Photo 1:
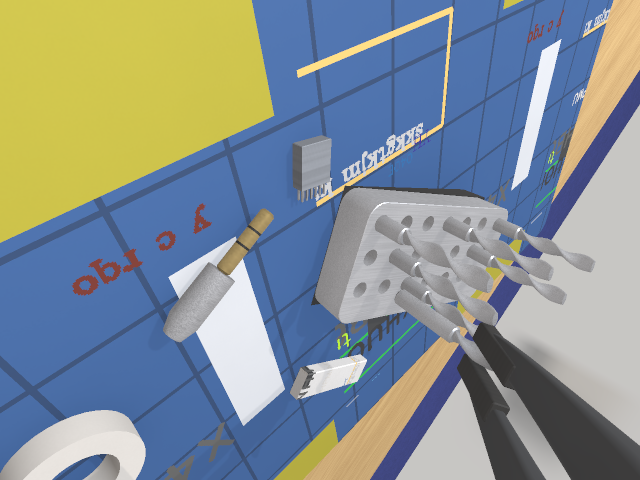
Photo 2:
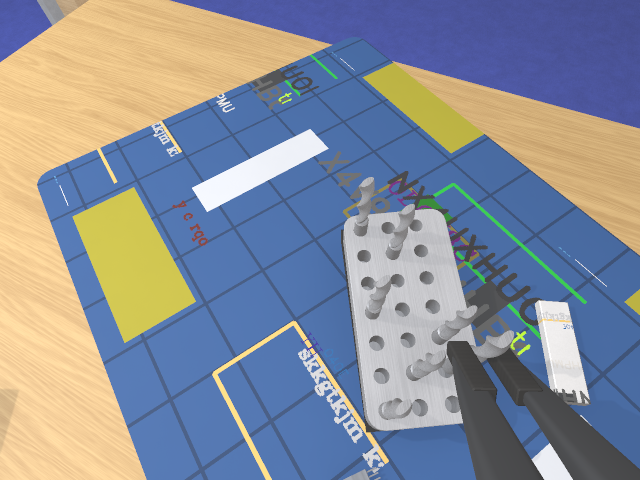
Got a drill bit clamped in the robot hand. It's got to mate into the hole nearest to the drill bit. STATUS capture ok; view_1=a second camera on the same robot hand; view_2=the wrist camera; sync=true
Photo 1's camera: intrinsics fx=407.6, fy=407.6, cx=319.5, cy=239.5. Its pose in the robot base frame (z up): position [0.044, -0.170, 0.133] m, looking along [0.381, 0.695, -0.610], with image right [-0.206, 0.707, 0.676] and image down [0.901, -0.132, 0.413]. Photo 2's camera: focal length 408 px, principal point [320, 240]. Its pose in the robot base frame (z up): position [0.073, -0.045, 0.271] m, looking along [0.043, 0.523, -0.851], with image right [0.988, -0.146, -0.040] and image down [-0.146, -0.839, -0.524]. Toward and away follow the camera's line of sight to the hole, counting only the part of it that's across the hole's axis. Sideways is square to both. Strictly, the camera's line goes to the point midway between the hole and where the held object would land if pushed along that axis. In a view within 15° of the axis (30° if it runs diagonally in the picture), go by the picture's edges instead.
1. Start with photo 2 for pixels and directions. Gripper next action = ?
Move the drill bit 0.6 mm toward the bottom of the picture. Then guide it straight in.
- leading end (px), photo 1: [399, 295]
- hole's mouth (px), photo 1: [384, 286]
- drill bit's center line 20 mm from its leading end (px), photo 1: [429, 317]
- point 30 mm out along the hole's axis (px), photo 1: [426, 317]
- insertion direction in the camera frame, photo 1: [-0.58, -0.42, 0.70]
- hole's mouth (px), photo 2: [445, 369]
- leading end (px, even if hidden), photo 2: [449, 366]
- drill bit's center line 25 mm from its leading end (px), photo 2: [463, 360]
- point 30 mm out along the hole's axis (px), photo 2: [460, 362]
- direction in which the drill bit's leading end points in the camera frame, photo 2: [0.03, 0.41, 0.91]
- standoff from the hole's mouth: 10.7 mm
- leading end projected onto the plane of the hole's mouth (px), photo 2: [444, 368]
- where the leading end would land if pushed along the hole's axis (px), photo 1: [385, 285]
